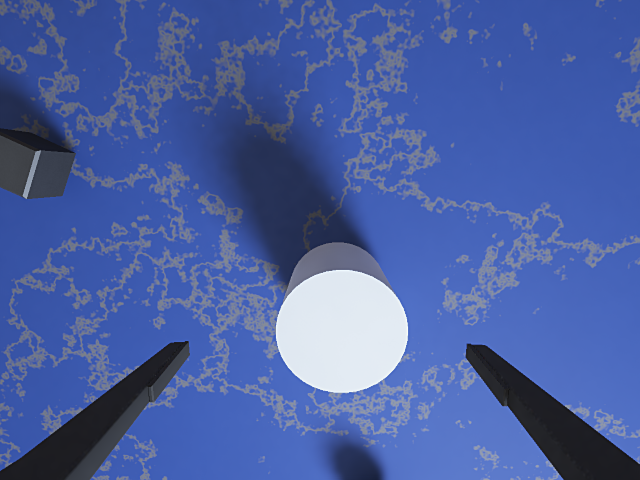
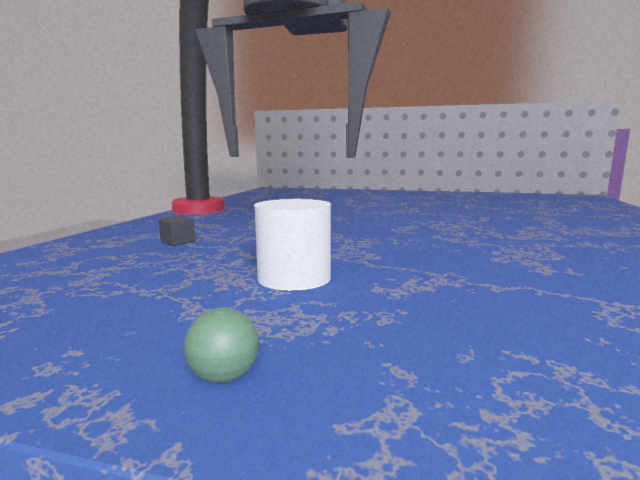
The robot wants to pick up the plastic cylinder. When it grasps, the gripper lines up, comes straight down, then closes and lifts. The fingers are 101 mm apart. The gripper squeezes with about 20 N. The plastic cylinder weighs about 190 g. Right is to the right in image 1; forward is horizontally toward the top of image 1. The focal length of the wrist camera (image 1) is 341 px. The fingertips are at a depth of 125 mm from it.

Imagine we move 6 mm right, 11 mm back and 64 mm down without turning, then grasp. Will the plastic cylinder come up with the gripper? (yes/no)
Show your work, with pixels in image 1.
Open fingertips: (246, 308) and (427, 309)
Their height above the table: 39 mm
Way in: clear.
The fingers overlap it by 26 mm from their tips.
Width at the pads: 63 mm
Once gripped, the pads press on it head-on.
Weight: about 190 g
Center of mass: (339, 307), 2 mm horizontally from the middle of where it's gripped
The pads can hold that.
Answer: yes
